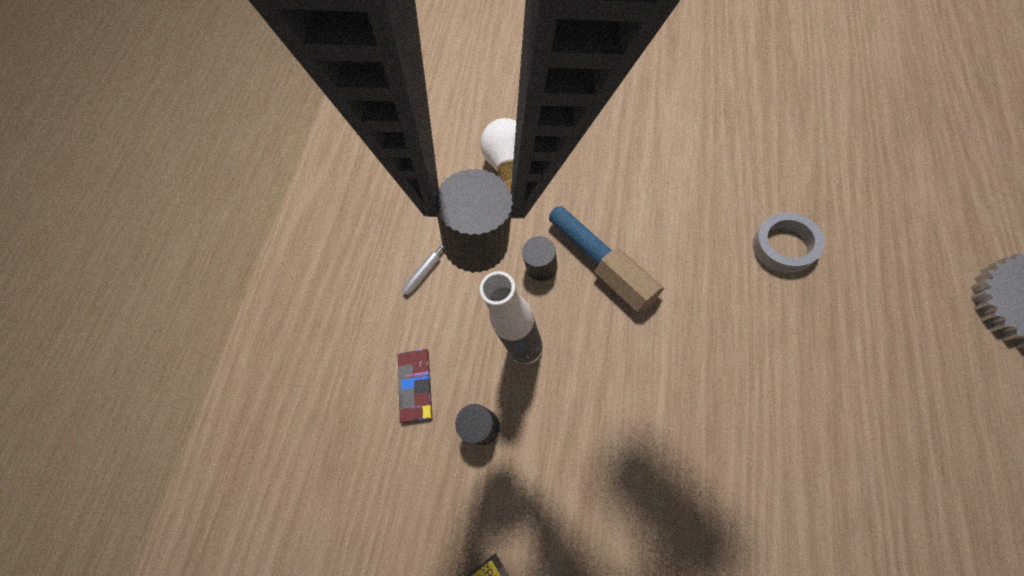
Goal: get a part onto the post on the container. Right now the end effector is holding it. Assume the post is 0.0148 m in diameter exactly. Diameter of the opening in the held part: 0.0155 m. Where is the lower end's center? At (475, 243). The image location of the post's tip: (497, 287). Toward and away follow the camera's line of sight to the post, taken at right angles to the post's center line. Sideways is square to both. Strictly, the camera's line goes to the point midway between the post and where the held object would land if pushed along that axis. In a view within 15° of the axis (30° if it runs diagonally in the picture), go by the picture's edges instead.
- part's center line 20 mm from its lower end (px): (474, 208)
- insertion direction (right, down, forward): [0.16, 0.37, 0.91]
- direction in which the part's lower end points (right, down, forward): [-0.04, 0.39, 0.92]
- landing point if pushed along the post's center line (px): (500, 295)
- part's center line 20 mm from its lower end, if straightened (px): (459, 209)

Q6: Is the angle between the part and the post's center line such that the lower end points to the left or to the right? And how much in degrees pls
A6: left, 11°

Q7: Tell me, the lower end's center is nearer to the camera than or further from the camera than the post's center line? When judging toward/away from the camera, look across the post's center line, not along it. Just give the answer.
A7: nearer
